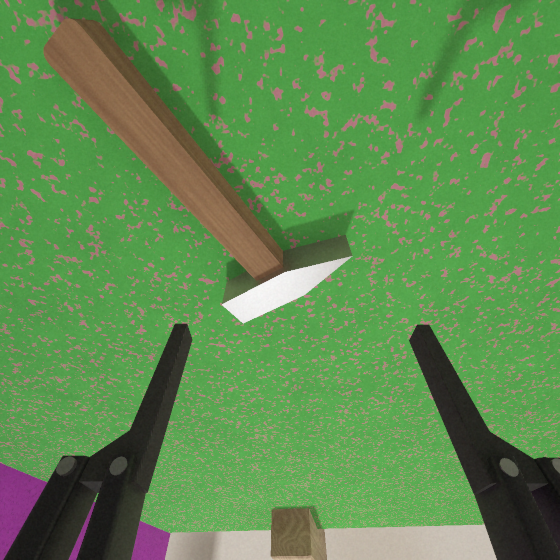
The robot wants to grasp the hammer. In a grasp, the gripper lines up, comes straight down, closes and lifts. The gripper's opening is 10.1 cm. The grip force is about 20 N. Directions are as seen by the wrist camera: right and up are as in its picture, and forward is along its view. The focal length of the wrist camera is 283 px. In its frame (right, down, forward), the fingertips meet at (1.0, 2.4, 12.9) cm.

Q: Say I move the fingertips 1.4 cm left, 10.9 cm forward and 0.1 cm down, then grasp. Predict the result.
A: A finger catches its edge, and pushes it aside.

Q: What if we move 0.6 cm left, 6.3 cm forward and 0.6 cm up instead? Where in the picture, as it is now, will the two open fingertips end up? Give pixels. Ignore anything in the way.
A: (210, 306) and (359, 306)
